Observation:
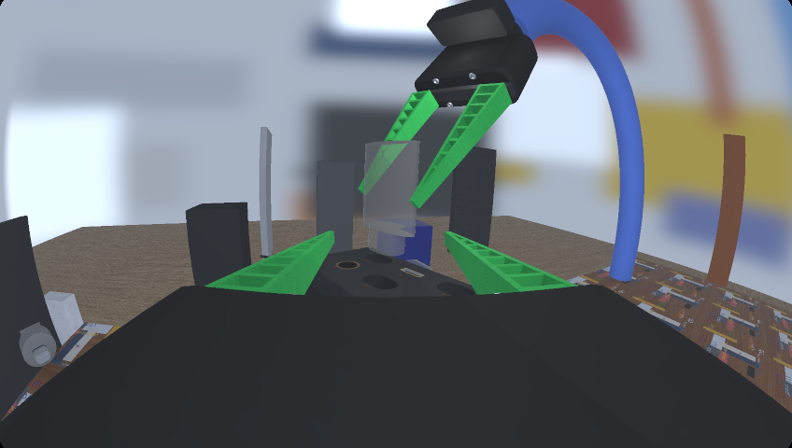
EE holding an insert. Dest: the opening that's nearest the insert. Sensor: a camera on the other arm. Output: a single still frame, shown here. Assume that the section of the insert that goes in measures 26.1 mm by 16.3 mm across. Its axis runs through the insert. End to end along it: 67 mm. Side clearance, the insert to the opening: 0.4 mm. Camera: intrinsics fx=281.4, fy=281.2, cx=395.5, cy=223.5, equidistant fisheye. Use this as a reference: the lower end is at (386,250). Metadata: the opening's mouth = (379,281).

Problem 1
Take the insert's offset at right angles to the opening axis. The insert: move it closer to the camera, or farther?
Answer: Farther
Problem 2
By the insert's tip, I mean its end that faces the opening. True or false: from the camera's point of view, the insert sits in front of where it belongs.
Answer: True
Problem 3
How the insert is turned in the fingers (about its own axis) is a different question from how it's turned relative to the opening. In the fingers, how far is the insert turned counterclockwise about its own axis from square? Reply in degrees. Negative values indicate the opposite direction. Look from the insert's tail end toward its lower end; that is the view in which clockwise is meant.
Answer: 0
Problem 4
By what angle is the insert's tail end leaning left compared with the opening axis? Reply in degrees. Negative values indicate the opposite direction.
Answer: 0
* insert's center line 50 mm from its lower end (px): (389,170)
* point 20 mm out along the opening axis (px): (380,253)
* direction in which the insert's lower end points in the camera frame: [-0.04, 0.98, 0.19]
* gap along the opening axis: 23.1 mm
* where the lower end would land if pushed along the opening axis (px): (384,284)
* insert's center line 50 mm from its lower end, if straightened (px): (389,170)
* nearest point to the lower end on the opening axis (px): (380,248)
